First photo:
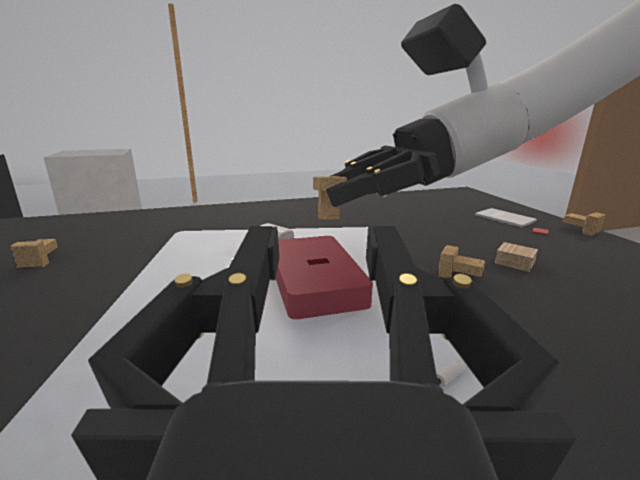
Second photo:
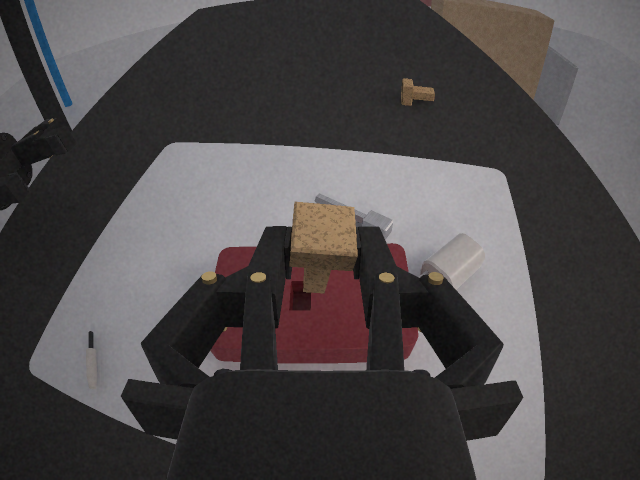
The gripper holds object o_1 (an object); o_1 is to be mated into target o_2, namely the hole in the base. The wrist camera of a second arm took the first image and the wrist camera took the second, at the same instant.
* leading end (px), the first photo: [328, 219]
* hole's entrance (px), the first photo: [318, 261]
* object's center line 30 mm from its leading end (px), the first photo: [329, 183]
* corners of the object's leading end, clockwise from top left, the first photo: [319, 218], [335, 218], [337, 219], [321, 219]
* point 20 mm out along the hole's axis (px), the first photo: [318, 239]
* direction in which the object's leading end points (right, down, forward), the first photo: [-0.02, 0.98, 0.19]
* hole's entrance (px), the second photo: [300, 295]
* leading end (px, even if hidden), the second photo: [313, 277]
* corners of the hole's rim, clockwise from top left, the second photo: [291, 281], [311, 280], [310, 310], [289, 310]
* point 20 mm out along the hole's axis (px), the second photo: [296, 274]
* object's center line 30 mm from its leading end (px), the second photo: [322, 235]
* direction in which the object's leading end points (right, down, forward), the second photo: [-0.12, 0.59, 0.80]
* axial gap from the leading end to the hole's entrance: 34.1 mm
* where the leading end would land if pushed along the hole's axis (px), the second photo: [317, 314]
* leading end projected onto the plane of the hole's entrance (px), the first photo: [328, 255]
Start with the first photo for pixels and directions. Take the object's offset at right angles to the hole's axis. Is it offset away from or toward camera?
Away
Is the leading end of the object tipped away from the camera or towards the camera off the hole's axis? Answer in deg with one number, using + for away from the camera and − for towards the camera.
-10
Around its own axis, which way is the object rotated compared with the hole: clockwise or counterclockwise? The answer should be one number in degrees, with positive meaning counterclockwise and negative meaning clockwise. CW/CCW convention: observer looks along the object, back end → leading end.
0
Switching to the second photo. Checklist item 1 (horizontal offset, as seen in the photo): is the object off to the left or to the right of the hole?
Right
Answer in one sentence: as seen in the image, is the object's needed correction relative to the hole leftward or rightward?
Its needed correction is leftward.
